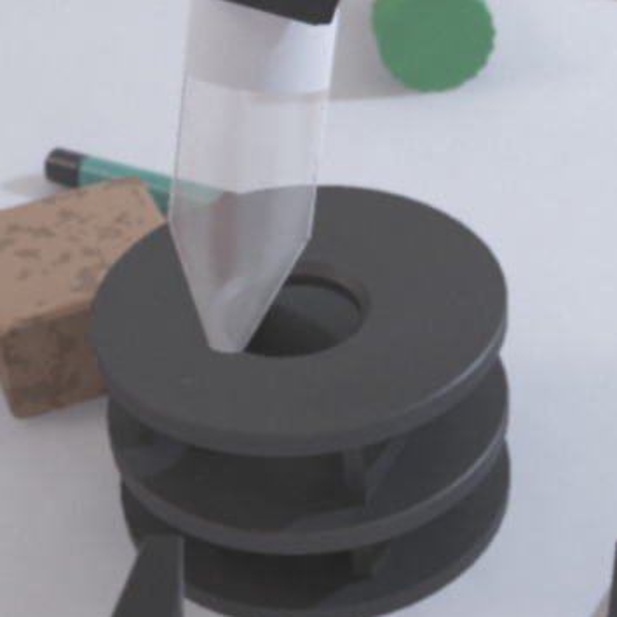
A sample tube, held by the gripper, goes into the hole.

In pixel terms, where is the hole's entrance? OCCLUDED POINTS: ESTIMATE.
[290, 307]

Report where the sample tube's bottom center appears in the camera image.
[226, 345]

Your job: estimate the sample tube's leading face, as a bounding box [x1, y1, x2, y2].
[209, 339, 243, 352]

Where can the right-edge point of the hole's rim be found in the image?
[359, 298]

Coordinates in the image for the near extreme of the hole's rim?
[296, 349]

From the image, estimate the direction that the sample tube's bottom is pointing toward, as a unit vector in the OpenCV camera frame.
[-0.11, 0.95, 0.30]

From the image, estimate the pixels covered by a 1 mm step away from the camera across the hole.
4.2

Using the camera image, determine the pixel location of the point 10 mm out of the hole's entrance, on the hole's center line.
[284, 249]

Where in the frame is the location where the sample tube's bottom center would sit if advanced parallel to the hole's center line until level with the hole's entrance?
[234, 406]

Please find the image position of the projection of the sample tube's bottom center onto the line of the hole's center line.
[284, 248]

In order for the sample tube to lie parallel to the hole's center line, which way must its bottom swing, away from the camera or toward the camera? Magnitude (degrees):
Away, 16°

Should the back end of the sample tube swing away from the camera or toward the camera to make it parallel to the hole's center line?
Toward

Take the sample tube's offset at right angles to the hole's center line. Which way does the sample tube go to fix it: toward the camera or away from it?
Away from the camera, 20.5 mm.

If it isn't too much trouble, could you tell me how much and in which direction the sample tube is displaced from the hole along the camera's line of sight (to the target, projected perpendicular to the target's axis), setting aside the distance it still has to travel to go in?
20.5 mm toward the camera

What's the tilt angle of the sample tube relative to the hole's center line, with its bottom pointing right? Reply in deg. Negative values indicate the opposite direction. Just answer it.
-12

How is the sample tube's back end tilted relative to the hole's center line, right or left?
Right

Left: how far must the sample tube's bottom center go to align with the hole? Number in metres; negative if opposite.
-0.0092

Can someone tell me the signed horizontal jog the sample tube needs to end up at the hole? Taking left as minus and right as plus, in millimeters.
+9.2 mm

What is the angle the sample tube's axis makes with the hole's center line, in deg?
20°
